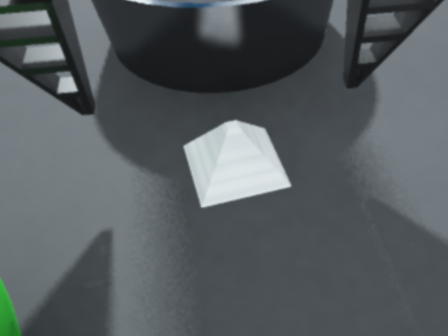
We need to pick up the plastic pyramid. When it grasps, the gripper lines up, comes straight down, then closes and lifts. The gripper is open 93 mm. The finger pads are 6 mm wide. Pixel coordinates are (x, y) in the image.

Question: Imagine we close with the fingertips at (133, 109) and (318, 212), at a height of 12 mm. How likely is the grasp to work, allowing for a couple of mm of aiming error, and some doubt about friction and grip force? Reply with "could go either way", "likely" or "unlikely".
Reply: unlikely
